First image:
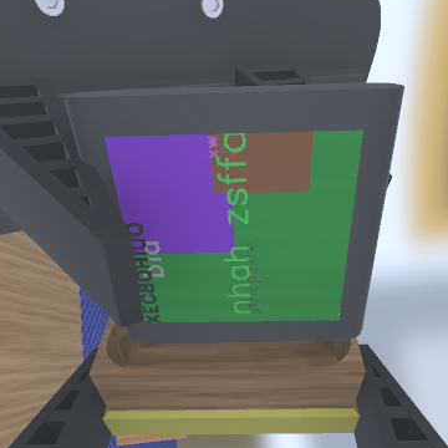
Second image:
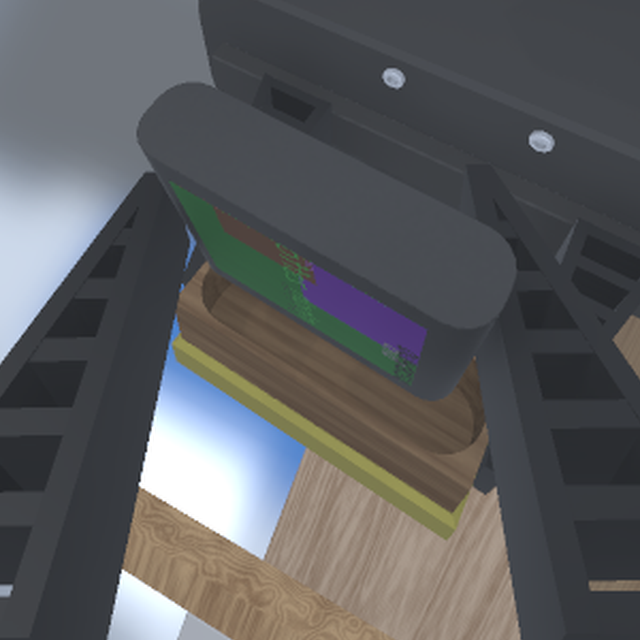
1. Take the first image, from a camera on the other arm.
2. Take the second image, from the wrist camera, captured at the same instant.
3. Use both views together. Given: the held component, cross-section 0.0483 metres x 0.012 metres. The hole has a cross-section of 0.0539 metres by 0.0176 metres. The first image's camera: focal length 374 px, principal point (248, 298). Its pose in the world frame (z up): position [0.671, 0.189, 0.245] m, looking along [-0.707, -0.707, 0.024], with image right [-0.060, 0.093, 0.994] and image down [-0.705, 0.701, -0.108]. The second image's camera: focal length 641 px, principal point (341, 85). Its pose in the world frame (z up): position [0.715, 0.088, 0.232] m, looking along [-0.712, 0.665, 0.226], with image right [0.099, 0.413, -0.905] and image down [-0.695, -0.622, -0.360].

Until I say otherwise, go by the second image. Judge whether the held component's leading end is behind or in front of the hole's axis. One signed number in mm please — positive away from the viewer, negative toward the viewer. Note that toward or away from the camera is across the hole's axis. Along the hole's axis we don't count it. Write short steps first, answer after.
The second image: leading end at (329, 299), hole at (339, 335)
The first image: leading end at (243, 323), hole at (228, 334)
Let g be the gap along the axis, d the offset away from the second image's camera, and s the offset to the right in the second image
s ≈ -2.4 mm
In the second image it looks 5.3 mm out along the axis: 0.41 g + 0.91 d + 0.02 s = 5.3
In the first image it looks 2.0 mm out along the axis: 0.64 g - 0.73 d - 0.23 s = 2.0
Solving: g = 5.9 mm, d = 3.2 mm
Answer: 3.2
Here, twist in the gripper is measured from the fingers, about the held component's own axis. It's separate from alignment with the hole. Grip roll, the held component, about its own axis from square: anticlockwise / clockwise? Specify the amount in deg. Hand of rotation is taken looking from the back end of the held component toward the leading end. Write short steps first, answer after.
Across its leading end, its midline runs from (216, 232) to (460, 377)
Square in the fingers, that would run from (188, 302) to (472, 297)
So it's rolled about 31° clockwise
Answer: 31° clockwise
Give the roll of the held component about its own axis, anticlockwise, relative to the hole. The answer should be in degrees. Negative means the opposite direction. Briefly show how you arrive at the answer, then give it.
Across its leading end, its midline runs from (216, 232) to (460, 377)
Matched to the hole, that would run from (215, 233) to (460, 375)
So it's rolled about 1° clockwise
Answer: -1
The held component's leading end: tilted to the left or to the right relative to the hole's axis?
right
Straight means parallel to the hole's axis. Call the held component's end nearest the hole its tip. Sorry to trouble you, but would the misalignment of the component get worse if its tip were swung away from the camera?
Yes
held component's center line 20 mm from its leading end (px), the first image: (239, 234)
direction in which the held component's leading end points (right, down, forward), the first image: [0.03, 0.84, 0.55]
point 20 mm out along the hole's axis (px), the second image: (347, 278)
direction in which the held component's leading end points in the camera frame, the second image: [0.03, 0.57, 0.82]
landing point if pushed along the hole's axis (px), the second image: (328, 316)
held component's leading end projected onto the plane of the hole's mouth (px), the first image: (244, 341)
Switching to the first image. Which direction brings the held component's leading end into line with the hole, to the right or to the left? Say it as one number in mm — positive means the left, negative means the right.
3.4
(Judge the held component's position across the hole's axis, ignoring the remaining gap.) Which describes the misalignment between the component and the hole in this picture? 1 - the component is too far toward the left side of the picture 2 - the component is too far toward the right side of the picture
2
